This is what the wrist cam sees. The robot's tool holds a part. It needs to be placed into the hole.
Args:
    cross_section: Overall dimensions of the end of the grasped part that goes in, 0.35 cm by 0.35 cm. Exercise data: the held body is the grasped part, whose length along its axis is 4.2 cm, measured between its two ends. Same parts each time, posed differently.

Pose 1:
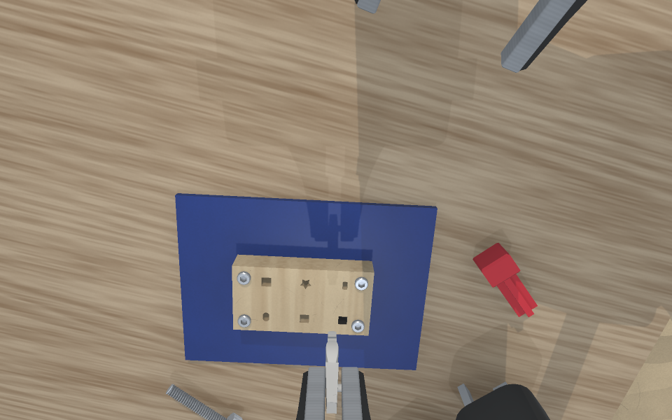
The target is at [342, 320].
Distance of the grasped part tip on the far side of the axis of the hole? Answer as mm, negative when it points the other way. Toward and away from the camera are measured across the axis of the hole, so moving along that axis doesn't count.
-8.8
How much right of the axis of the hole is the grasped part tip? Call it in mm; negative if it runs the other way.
-4.8
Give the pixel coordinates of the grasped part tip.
[332, 332]
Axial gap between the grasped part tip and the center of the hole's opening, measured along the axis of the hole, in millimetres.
23.1 mm

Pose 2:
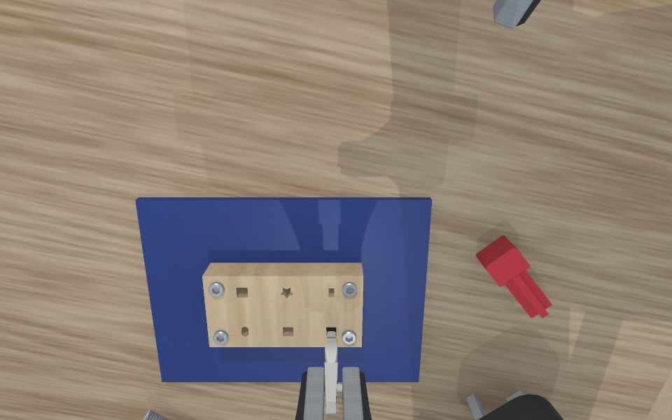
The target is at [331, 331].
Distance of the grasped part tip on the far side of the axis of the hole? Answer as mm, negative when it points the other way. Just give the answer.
0.0
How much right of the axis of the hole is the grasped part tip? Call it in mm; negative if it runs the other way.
0.0
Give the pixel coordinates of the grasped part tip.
[331, 332]
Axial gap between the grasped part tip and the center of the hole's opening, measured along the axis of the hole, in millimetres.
0.8 mm

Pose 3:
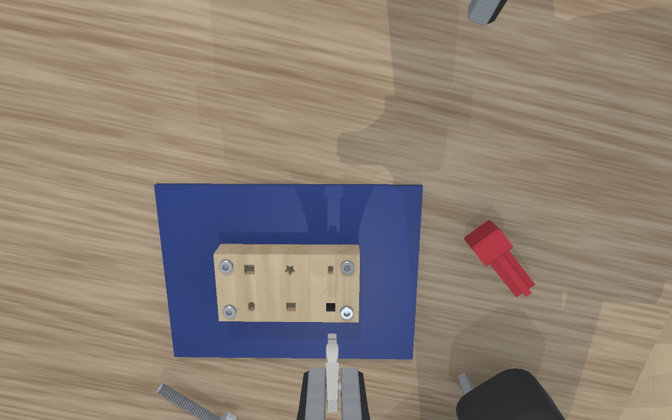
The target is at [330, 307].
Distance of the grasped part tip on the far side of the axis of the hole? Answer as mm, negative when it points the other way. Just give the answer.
2.7
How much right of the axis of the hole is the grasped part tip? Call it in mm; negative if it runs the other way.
1.1
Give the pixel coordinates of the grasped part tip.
[332, 335]
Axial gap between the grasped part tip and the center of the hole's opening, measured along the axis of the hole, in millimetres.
18.4 mm

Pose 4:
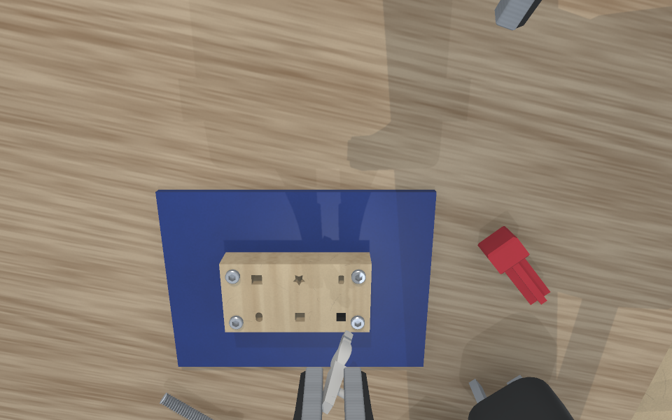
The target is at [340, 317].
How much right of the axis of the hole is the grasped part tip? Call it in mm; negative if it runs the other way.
2.9
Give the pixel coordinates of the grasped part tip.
[348, 332]
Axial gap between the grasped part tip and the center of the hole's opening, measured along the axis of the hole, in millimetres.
12.1 mm

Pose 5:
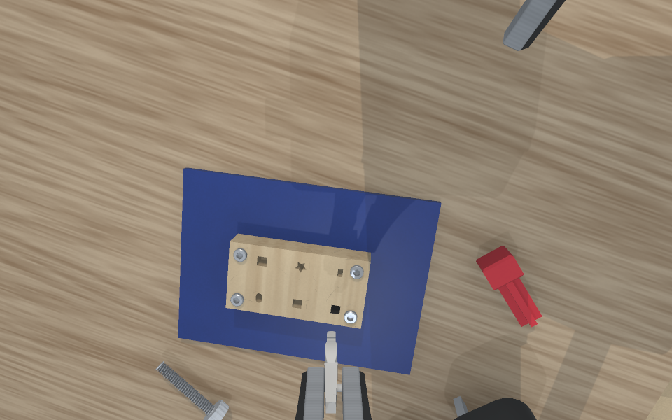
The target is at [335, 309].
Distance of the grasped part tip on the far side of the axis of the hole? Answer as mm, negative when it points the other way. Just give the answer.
0.0
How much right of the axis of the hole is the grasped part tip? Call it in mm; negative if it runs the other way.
0.2
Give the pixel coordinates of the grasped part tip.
[331, 332]
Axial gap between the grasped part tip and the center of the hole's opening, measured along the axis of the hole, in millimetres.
20.9 mm

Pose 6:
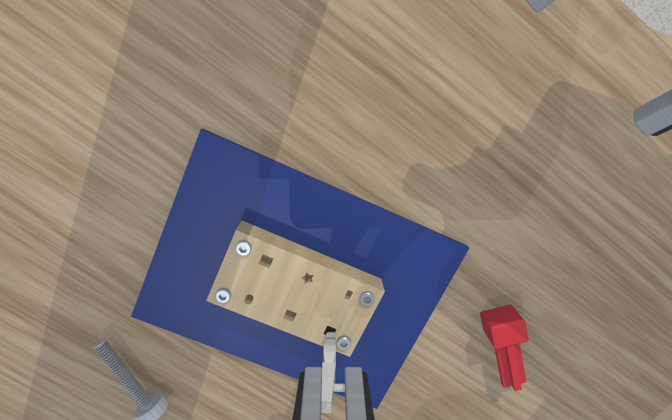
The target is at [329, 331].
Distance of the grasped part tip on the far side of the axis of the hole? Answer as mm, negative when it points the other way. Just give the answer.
0.9
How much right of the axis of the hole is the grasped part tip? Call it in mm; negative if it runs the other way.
0.5
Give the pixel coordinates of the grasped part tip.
[331, 333]
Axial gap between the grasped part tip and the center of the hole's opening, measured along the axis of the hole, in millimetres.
0.2 mm
